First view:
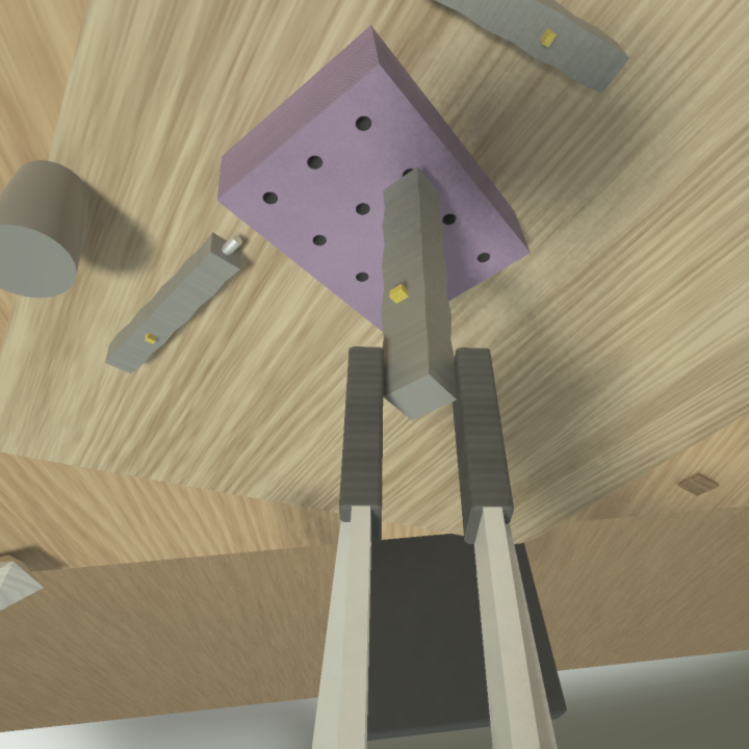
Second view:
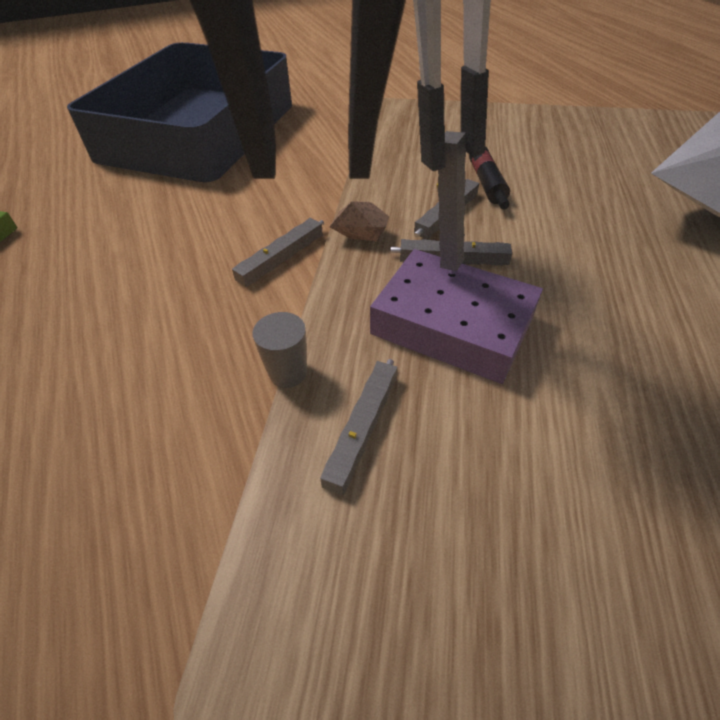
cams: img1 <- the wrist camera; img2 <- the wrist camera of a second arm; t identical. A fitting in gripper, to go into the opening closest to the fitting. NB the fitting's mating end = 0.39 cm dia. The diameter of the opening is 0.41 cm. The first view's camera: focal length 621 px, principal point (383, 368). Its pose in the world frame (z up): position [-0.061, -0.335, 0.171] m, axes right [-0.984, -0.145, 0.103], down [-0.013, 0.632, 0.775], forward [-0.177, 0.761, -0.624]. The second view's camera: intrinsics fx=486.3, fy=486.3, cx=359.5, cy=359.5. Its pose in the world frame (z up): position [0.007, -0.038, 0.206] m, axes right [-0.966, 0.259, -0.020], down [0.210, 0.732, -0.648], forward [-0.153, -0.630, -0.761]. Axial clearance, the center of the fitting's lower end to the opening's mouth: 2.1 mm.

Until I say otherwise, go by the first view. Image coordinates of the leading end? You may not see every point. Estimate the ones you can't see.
(410, 179)

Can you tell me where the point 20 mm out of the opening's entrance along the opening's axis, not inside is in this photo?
(419, 220)

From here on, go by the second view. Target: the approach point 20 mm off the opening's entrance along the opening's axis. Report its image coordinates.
(456, 246)

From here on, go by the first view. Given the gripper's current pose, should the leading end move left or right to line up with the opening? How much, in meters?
0.0000 m

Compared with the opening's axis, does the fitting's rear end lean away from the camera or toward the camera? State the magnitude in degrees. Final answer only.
5° toward

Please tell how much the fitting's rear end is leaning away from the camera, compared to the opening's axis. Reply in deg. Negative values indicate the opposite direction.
-5

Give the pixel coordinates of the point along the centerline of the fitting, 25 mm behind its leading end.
(412, 233)

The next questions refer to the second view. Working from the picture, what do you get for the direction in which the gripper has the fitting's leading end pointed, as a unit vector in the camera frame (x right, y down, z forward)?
[0.15, 0.65, 0.75]

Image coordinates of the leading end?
(452, 271)

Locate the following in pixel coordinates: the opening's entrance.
(451, 274)

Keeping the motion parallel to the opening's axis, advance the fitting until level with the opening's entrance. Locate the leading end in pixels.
(451, 274)

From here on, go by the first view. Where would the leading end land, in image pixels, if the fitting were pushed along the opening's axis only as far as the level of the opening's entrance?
(409, 175)

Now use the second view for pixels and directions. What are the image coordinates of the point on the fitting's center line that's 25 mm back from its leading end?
(452, 235)

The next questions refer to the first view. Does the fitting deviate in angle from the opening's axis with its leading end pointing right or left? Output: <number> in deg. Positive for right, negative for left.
+5

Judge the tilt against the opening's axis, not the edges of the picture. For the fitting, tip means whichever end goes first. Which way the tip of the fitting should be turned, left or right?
It should be turned to the left.

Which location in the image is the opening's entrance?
(409, 175)
